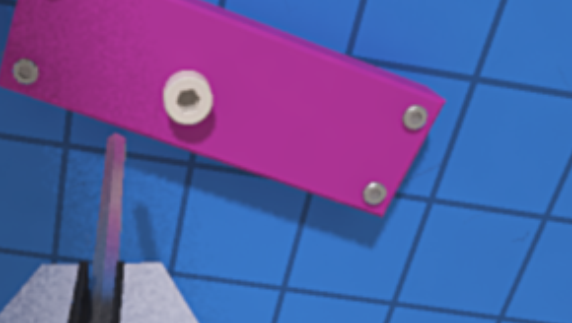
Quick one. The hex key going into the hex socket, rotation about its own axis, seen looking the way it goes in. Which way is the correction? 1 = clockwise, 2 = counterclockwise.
1

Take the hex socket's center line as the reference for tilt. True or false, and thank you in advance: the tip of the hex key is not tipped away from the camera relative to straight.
True

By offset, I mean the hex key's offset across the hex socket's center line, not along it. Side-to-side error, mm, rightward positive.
-15.4 mm

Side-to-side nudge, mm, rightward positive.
15.4 mm

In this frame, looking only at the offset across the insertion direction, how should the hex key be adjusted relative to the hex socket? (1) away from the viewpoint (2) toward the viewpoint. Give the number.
2

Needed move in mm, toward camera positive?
8.3 mm
